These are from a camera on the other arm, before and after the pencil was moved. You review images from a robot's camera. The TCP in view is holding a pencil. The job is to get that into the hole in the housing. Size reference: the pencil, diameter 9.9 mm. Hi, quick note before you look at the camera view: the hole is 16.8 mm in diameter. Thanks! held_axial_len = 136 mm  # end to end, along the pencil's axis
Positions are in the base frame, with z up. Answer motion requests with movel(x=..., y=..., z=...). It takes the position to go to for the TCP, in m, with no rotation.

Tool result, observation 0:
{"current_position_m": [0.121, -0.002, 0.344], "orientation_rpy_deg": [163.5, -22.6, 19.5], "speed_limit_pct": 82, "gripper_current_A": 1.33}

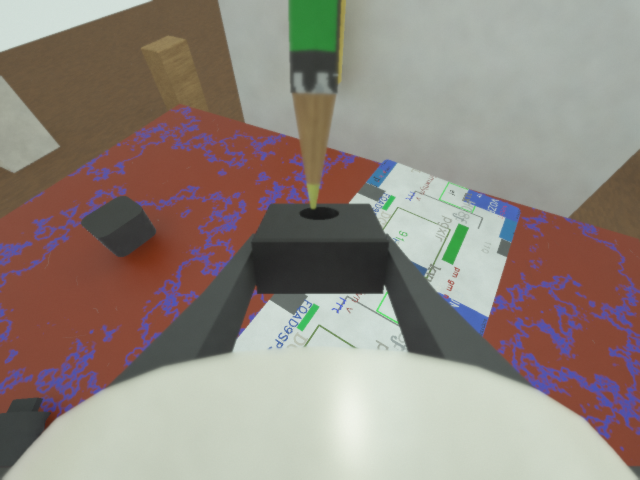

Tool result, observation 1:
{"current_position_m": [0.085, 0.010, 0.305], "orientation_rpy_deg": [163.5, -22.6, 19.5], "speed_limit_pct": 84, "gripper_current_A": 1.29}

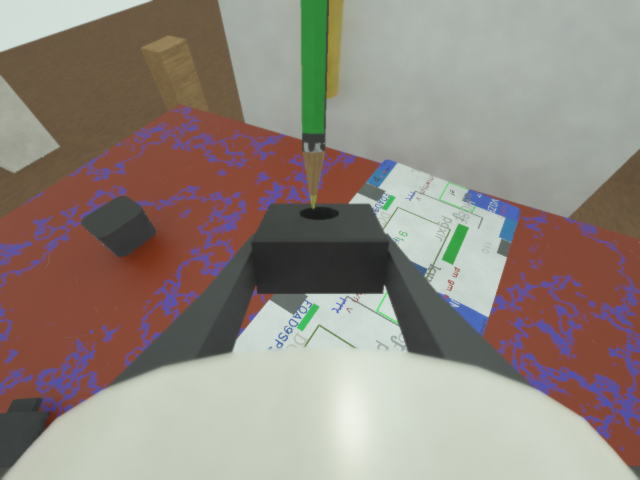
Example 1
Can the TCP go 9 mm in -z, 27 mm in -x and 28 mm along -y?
movel(x=0.058, y=-0.018, z=0.296)
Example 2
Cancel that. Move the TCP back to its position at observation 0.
movel(x=0.121, y=-0.002, z=0.344)
